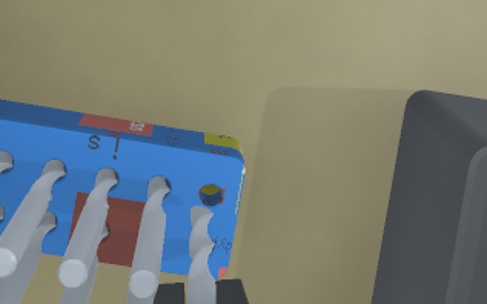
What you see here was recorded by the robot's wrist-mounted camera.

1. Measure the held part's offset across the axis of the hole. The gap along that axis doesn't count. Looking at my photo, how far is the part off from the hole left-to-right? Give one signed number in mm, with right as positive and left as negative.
-3 mm
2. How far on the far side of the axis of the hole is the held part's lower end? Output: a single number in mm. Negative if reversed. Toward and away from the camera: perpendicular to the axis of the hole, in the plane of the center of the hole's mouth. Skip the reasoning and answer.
1
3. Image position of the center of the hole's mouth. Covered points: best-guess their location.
x=210, y=196
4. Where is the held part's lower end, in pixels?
x=201, y=211
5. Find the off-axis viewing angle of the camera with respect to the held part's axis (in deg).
25.6°
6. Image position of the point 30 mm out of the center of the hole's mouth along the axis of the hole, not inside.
x=211, y=236
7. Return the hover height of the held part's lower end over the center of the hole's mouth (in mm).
11 mm
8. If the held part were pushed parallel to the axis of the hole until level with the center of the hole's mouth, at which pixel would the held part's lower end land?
x=201, y=198
